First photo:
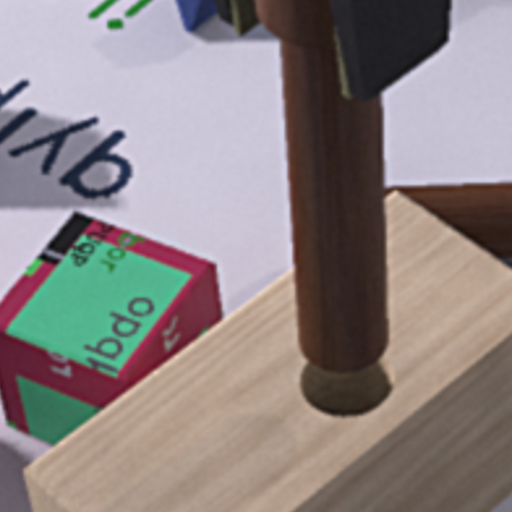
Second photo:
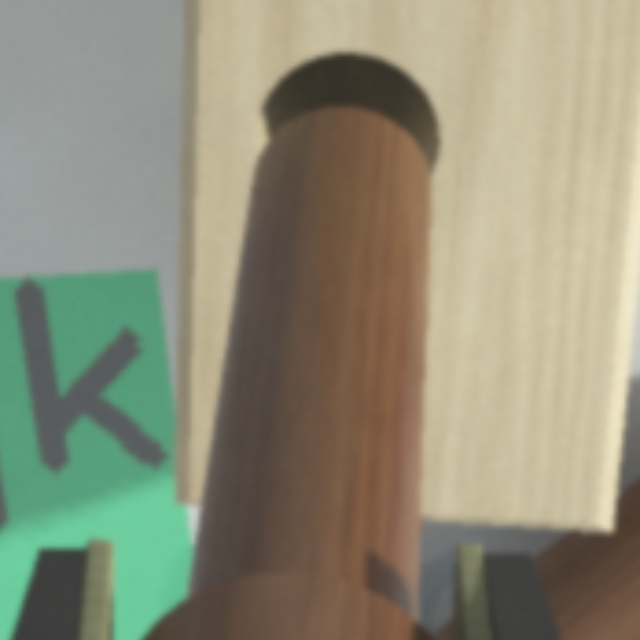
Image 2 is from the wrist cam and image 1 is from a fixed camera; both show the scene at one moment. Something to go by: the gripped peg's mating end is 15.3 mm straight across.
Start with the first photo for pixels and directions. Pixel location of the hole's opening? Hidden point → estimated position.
[346, 380]
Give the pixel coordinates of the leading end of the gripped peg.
[343, 338]
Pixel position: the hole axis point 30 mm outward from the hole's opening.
[336, 261]
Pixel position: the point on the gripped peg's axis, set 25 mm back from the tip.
[338, 234]
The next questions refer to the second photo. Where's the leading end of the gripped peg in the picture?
[341, 190]
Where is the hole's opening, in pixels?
[348, 139]
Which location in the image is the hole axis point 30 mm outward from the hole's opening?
[332, 290]
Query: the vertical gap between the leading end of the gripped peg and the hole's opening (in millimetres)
11
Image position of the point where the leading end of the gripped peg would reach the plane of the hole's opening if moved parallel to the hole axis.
[347, 139]
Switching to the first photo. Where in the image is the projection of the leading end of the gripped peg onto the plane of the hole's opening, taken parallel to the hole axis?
[347, 380]
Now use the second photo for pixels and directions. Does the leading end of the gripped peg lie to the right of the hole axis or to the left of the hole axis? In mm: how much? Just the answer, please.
0 mm
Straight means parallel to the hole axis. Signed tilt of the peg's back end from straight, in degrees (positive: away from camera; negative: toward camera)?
+2°
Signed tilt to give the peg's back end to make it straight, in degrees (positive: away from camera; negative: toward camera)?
-2°
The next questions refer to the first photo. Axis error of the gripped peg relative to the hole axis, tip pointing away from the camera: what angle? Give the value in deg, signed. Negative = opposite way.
-1
